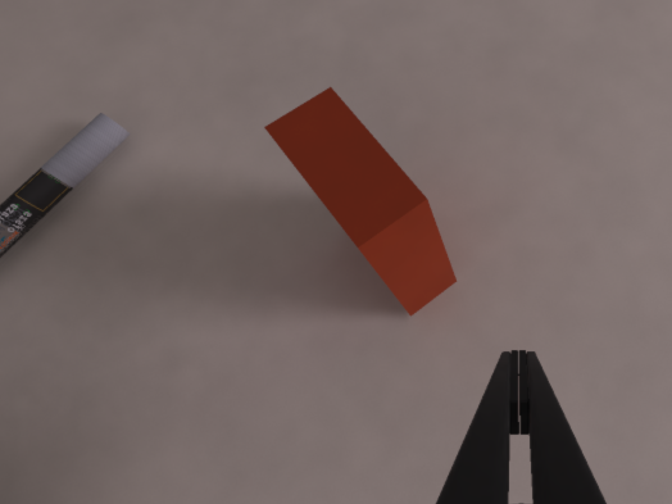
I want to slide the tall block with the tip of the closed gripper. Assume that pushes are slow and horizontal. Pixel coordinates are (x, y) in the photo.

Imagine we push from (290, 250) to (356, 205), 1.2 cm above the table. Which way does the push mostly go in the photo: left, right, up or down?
right

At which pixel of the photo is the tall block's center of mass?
(376, 216)

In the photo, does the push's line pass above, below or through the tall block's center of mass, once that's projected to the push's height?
Above it

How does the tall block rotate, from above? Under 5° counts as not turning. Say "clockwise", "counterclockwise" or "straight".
clockwise
